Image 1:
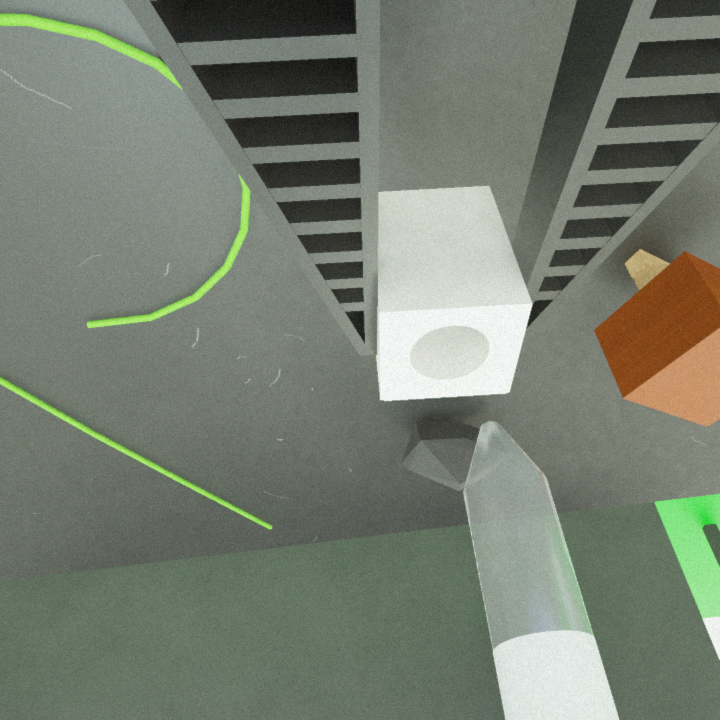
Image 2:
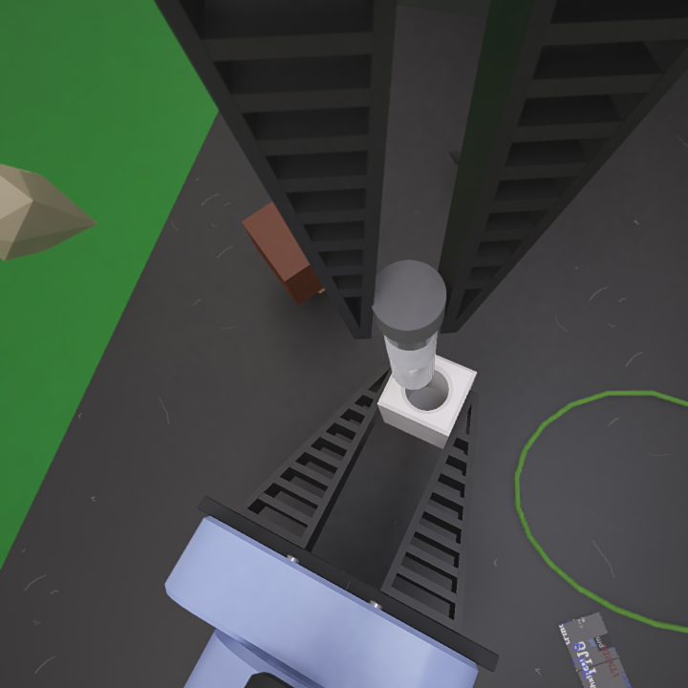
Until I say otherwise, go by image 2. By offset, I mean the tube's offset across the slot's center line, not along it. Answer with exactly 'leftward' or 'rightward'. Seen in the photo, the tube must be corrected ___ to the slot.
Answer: rightward
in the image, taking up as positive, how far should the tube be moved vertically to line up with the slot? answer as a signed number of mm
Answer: +0.8 mm
